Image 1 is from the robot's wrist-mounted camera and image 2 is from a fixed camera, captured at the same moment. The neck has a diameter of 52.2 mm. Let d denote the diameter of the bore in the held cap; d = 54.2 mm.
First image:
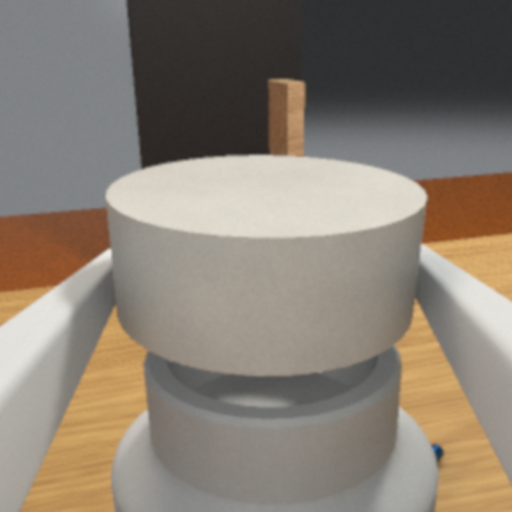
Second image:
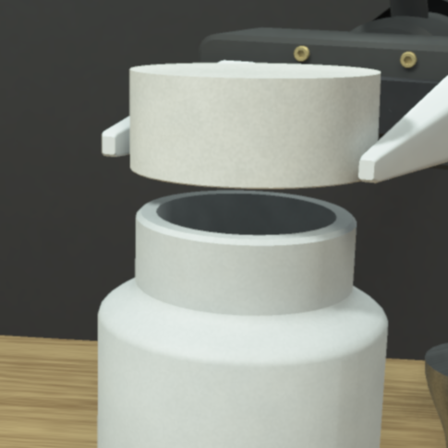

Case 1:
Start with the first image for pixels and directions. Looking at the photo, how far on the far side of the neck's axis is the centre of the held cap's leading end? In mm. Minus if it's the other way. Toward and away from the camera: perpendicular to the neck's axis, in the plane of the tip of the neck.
0

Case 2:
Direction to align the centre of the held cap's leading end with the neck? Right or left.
Right

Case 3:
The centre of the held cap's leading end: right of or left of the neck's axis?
Left

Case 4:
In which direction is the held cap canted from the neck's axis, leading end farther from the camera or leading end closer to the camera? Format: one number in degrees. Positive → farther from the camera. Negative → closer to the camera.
2

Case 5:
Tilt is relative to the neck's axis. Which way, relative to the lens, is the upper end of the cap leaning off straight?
Toward the lens

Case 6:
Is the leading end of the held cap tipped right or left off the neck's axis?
Left

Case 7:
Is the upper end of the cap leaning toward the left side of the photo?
No
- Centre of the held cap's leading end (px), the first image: [264, 300]
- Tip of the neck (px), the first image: [271, 349]
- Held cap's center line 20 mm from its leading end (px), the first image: [265, 202]
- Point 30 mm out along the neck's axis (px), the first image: [269, 206]
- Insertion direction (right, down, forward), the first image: [0.03, 0.93, 0.36]
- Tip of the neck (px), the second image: [246, 212]
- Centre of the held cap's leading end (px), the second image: [252, 168]
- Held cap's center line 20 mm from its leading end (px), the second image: [254, 82]
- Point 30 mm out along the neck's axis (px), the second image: [250, 86]
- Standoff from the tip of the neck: 11 mm
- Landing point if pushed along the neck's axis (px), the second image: [251, 213]
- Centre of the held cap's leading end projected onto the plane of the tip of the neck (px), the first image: [265, 349]

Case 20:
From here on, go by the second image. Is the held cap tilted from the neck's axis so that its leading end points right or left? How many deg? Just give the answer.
Right, 1 degree

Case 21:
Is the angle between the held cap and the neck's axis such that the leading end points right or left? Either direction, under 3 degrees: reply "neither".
neither

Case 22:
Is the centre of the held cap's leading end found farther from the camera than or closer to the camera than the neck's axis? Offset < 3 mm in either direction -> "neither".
neither
